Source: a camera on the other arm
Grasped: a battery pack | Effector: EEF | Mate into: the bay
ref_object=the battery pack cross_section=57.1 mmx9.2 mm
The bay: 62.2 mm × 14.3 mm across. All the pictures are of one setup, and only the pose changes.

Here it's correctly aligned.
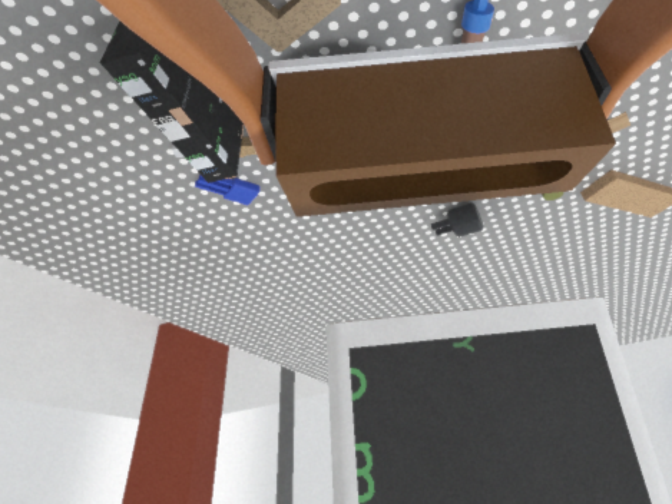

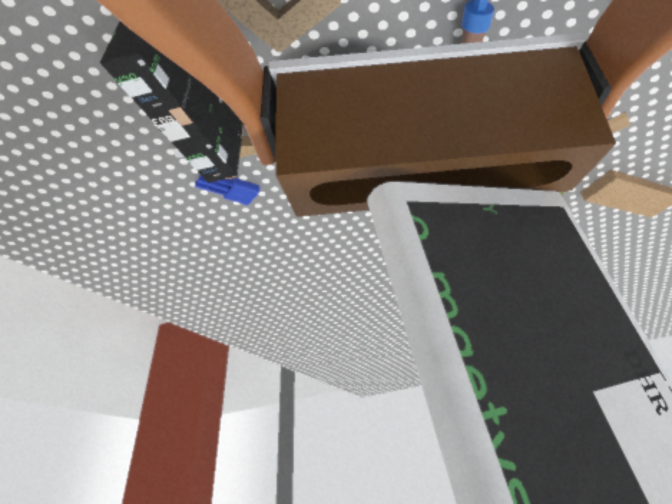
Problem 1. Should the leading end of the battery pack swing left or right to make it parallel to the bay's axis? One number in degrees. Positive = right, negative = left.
+11
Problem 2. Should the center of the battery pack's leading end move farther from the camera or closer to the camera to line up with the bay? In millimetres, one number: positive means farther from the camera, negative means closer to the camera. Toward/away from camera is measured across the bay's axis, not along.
-4.4
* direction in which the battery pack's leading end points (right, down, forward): [-0.25, -0.78, 0.57]

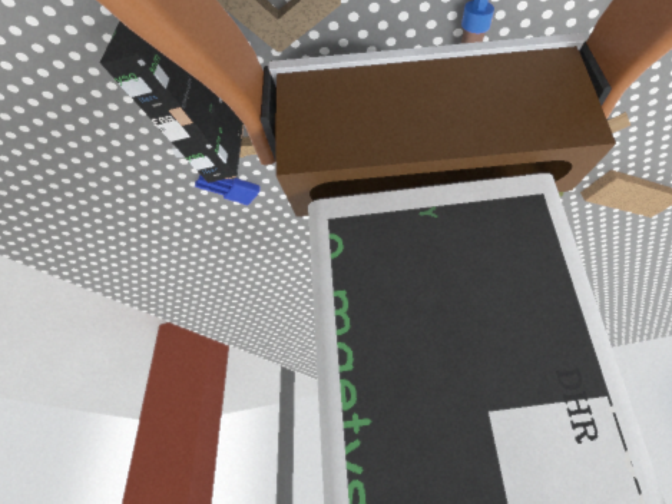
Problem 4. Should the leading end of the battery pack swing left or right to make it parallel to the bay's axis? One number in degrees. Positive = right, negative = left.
+1
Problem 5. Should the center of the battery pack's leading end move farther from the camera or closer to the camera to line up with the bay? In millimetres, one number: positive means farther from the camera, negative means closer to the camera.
+1.3
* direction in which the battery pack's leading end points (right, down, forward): [-0.11, -0.88, 0.47]

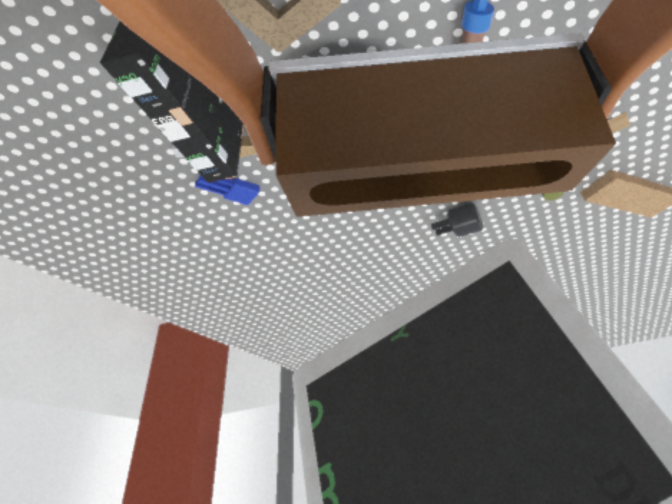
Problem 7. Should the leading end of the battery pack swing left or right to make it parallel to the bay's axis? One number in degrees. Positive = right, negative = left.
+15
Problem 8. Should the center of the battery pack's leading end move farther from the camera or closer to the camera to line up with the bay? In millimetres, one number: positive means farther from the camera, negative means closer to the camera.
-1.1
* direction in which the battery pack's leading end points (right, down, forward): [-0.25, -0.50, 0.83]
